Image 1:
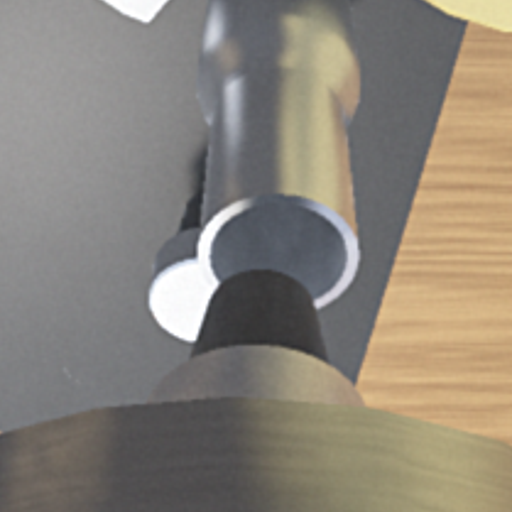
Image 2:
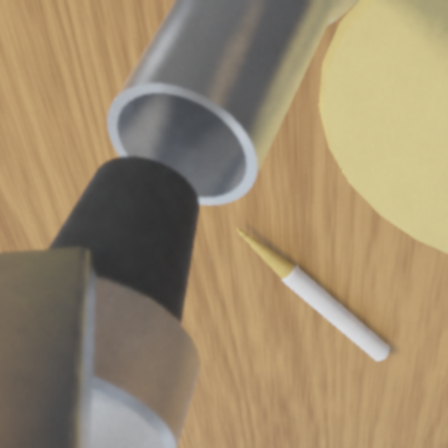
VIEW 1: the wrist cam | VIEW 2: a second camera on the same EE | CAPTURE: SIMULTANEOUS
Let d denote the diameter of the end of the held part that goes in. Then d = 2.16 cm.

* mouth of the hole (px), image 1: (278, 258)
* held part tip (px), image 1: (261, 315)
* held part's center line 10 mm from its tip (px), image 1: (259, 356)
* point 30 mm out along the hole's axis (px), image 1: (277, 397)
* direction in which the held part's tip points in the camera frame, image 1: [0.02, -0.71, 0.70]
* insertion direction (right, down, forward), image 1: [0.01, -0.79, 0.61]
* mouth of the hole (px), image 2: (180, 148)
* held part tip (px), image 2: (146, 196)
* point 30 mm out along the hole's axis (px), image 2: (103, 292)
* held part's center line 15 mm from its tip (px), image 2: (117, 274)
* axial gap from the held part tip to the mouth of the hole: 13.2 mm
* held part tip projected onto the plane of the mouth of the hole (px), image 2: (178, 136)
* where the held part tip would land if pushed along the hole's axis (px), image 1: (262, 259)
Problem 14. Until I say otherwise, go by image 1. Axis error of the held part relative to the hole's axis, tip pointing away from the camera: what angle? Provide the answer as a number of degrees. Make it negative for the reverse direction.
7
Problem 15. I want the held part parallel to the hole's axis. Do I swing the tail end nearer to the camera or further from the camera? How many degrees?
7 degrees further
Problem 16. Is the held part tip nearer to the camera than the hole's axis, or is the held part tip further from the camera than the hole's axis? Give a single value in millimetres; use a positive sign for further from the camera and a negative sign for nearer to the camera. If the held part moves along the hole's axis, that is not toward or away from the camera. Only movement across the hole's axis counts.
0.2
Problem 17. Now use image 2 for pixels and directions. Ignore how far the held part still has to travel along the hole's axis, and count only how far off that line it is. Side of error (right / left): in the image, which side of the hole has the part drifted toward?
Left
